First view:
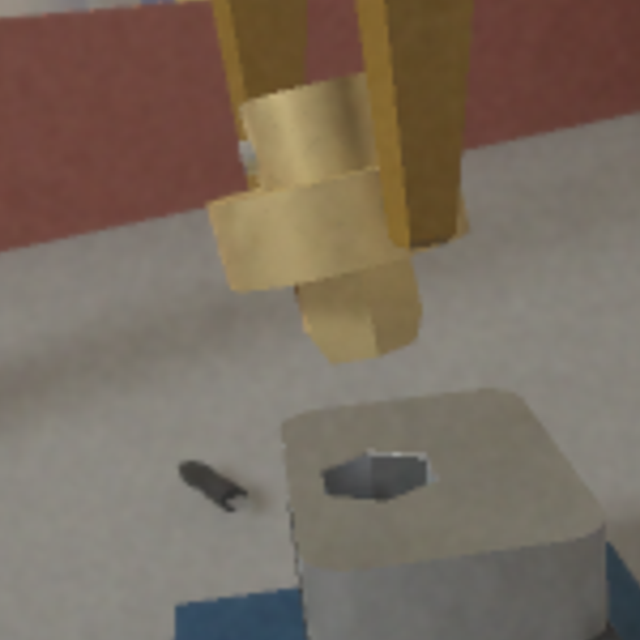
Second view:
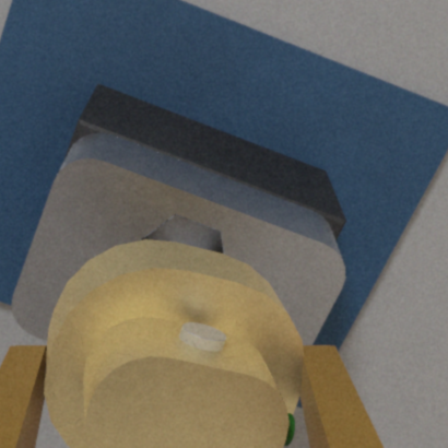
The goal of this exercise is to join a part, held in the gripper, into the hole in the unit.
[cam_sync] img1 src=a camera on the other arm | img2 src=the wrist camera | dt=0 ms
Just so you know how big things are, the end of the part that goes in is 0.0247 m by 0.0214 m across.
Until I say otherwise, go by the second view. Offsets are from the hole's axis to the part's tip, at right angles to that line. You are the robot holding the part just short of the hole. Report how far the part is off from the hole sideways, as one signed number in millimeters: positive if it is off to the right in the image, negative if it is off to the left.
-5 mm
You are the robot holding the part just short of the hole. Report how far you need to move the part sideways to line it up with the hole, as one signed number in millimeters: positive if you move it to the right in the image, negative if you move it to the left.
+5 mm
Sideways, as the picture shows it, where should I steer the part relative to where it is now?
Further right
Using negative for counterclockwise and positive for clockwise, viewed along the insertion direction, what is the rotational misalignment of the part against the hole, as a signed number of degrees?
-4°
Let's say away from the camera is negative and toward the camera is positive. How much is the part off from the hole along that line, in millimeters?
+1 mm
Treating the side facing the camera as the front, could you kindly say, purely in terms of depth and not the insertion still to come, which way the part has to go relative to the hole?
Toward the back
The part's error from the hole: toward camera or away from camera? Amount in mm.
Toward camera, 1 mm.
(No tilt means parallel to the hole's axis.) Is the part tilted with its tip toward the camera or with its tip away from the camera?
It's tilted 5° with its tip away from the camera.
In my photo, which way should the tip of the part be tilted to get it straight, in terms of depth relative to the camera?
Toward the camera
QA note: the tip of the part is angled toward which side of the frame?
Left
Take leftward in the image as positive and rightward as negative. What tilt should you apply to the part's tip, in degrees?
-9°
